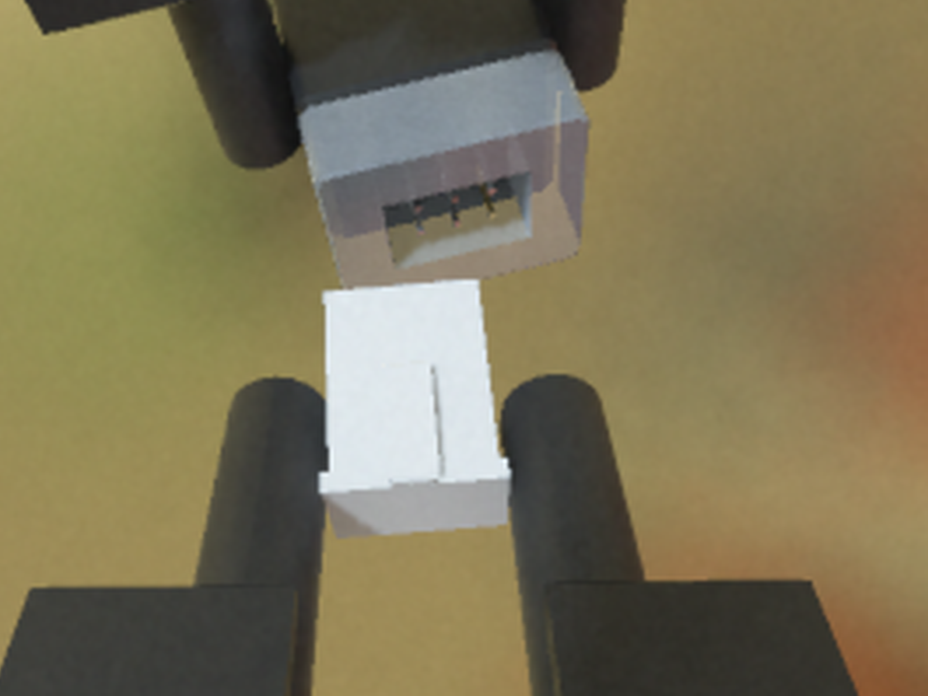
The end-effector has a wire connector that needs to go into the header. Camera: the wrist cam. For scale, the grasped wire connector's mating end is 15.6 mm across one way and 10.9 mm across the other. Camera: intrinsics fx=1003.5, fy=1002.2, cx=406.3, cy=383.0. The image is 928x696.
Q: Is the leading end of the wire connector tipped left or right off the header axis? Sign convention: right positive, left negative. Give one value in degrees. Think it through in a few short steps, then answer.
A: Leading end at (404, 313)
20 mm back along its center line: (416, 485)
If it were straight, that would be at (448, 479)
The difference has a component of 31.7 px left
At about 10.35 px/mm, that's 31.7 / 10.35 = 3.1 mm
Its rear end leans asin(3.1 / 20) = 9° that way, so its leading end points right
Answer: 9
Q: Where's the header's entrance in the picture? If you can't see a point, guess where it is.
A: (459, 222)
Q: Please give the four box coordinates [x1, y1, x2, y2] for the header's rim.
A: [382, 170, 529, 269]
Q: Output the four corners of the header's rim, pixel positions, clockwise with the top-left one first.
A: (382, 206), (529, 170), (529, 237), (394, 269)
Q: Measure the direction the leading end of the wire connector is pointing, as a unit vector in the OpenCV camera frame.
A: [-0.06, -0.86, 0.50]
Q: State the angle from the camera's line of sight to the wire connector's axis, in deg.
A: 56°
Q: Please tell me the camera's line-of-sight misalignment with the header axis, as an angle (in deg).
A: 52°
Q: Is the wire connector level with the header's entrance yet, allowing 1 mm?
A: No
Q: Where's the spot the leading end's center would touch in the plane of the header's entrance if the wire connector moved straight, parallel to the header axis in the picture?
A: (384, 240)
